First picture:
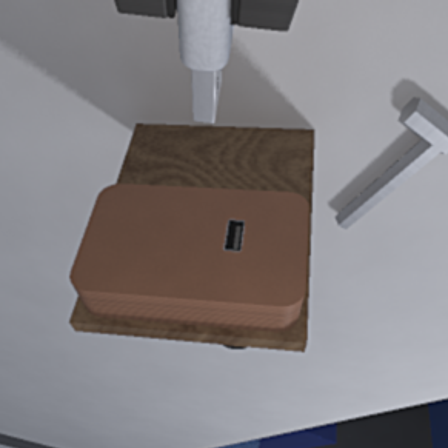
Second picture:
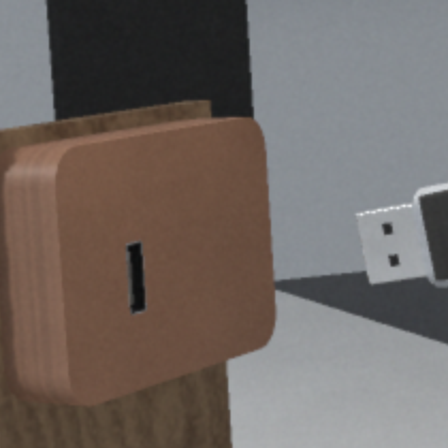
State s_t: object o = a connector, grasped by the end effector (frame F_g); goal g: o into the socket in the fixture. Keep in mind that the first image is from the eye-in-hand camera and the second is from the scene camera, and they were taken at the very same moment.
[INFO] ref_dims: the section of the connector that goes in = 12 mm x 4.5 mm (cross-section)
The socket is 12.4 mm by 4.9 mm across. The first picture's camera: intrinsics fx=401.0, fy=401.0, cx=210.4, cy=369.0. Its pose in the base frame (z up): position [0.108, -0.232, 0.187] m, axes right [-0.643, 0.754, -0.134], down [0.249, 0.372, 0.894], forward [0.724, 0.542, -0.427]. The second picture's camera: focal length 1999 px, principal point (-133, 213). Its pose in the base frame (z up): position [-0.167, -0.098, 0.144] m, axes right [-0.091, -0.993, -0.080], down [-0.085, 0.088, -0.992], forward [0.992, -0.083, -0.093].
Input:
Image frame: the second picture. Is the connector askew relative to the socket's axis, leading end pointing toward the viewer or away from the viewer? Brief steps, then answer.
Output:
If it were straight, the connector would be seen about 63° from end-on
It's seen about 57° from end-on
Its tail end leans 63 - 57 = 6° toward the viewer, so its leading end points away from the viewer
Answer: Away
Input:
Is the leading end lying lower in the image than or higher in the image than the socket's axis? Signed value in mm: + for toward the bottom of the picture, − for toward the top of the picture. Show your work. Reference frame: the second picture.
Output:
Leading end at (369, 247), socket at (136, 277)
Gap along the axis ≈ 43.3 mm
Pushed straight in, it lands at (149, 244)
Its miss has a component of 33.4 px toward the top of the picture
Scale that way ≈ 5.55 px/mm
Offset = 33.4 / 5.55 = 6.0 mm
Answer: -6.0
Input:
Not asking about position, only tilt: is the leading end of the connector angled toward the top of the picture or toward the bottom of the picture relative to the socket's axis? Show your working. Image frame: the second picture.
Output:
Leading end at (369, 247)
10 mm back along its center line: (421, 239)
If it were straight, that would be at (425, 248)
The difference has a component of 9.0 px toward the top of the picture
At about 6.13 px/mm, that's 9.0 / 6.13 = 1.5 mm
Its tail end leans asin(1.5 / 10) = 9° that way, so its leading end points toward the bottom of the picture
Answer: Down
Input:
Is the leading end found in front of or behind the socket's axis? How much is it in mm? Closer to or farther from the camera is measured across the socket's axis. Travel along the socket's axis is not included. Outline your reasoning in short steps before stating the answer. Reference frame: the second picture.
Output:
The second picture: leading end at (369, 247), socket at (136, 277)
The first picture: leading end at (207, 100), socket at (234, 235)
Let g be the gap along the axis, d the offset away from the second picture's camera, and s the offset downward in the second picture
s ≈ -6.0 mm
In the second picture it looks 38.4 mm out along the axis: 0.83 g + 0.56 d + 0.01 s = 38.4
In the first picture it looks -5.6 mm across the axis (right is positive): -0.97 d + 0.26 s = -5.6
Solving: g = 43.5 mm, d = 4.2 mm
Answer: 4.2 mm behind
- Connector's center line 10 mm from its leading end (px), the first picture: (207, 51)
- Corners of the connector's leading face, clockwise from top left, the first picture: (200, 77), (221, 80), (214, 124), (192, 121)
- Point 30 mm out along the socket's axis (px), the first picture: (234, 144)
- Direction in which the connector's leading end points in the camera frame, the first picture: [-0.02, 0.27, 0.96]
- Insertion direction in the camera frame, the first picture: [0.05, 0.44, 0.90]
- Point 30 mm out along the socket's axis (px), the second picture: (284, 281)
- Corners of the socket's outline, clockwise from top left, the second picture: (126, 245), (141, 241), (145, 309), (130, 313)
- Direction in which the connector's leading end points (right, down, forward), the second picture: [-0.66, 0.15, 0.73]
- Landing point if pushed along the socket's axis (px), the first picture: (216, 247)
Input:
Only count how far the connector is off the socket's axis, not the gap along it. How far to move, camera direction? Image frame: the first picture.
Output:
4.6 mm away from the camera.
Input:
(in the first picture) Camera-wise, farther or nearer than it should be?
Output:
Nearer
